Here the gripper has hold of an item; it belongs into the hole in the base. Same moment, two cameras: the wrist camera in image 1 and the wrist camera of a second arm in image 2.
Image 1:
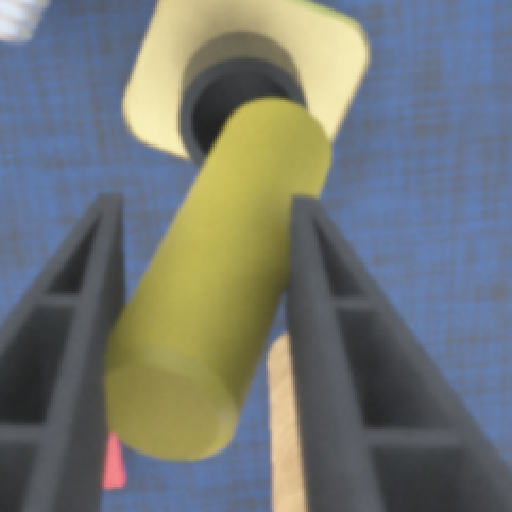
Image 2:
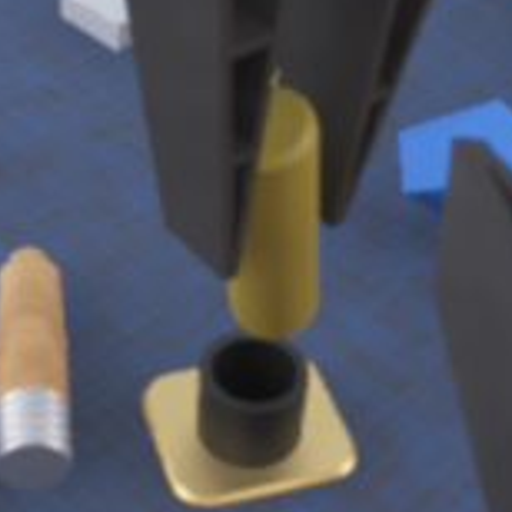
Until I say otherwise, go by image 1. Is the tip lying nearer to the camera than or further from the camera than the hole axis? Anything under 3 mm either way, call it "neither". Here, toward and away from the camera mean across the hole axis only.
neither

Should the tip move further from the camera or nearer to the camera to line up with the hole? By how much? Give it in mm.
Further, 1 mm

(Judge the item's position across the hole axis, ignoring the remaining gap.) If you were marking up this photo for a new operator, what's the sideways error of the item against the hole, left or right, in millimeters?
Right, 5 mm

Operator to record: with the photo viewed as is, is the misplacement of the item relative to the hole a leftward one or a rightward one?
Rightward

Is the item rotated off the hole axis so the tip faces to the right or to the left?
Right

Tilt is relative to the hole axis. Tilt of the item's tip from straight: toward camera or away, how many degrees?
Toward, 7°

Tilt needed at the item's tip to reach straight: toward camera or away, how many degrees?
Away, 7°
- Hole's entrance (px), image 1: (243, 122)
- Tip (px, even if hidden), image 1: (278, 144)
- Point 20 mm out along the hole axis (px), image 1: (247, 169)
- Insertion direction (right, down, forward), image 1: [0.01, -0.45, 0.89]
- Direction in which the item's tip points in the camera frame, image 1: [0.27, -0.57, 0.77]
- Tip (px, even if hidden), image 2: (274, 303)
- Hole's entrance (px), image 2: (254, 370)
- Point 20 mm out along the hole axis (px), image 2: (262, 292)
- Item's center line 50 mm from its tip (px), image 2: (264, 144)
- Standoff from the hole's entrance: 14 mm
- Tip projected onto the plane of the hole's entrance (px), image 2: (268, 355)
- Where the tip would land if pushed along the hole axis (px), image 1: (273, 114)

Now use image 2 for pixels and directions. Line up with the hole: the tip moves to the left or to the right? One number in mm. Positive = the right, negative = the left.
-2
